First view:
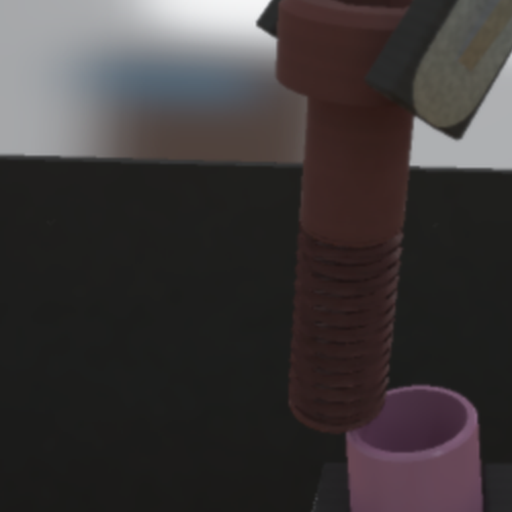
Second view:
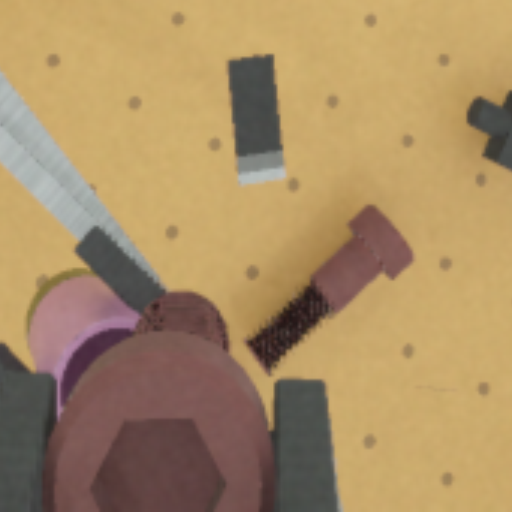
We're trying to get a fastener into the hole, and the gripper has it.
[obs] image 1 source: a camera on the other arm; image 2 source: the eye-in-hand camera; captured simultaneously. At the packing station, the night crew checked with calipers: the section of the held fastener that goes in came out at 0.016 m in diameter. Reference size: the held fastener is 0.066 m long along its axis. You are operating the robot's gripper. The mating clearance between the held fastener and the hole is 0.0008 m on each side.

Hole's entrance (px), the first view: (411, 418)
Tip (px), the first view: (337, 398)
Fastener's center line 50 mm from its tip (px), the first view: (362, 103)
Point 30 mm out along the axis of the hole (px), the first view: (400, 227)
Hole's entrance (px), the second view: (113, 387)
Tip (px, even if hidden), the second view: (181, 340)
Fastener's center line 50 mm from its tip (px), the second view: (165, 438)
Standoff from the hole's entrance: 2 mm
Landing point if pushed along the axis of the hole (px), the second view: (178, 337)
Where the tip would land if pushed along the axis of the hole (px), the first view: (338, 410)

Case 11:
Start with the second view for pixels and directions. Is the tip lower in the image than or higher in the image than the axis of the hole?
Higher

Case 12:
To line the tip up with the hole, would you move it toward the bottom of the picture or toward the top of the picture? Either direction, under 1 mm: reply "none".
Down

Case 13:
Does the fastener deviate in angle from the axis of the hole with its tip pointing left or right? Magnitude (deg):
Right, 15°

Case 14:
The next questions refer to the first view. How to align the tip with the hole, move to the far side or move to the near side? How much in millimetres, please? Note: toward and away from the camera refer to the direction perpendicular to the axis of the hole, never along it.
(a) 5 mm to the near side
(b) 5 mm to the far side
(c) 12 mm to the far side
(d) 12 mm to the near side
a

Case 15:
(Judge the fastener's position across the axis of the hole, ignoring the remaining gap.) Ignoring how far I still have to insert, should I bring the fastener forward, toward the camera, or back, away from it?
I should bring it forward.

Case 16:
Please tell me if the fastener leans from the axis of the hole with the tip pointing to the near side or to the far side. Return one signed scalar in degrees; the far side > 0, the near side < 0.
13
